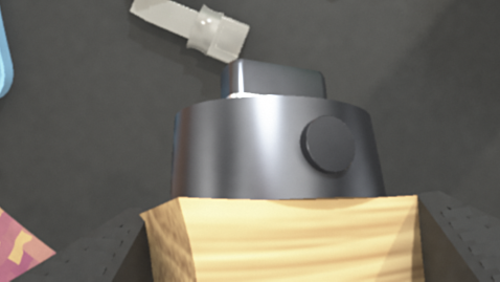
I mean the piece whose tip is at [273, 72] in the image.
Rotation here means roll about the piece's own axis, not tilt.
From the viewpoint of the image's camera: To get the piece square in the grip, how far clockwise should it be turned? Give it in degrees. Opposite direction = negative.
-30
